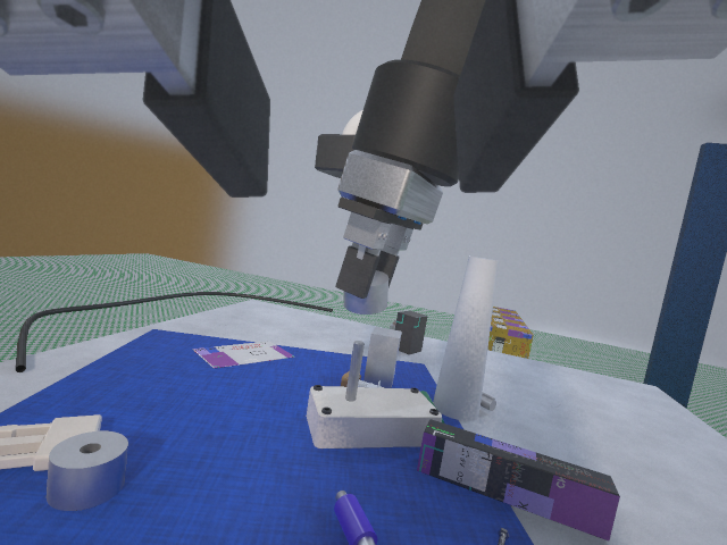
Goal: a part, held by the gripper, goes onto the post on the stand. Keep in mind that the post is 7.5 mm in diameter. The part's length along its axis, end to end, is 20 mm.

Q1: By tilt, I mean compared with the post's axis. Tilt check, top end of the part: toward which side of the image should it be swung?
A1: Right
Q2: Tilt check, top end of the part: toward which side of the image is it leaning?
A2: Left
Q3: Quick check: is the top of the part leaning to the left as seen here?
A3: Yes.
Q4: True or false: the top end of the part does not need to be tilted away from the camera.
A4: False
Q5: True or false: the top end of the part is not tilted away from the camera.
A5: True
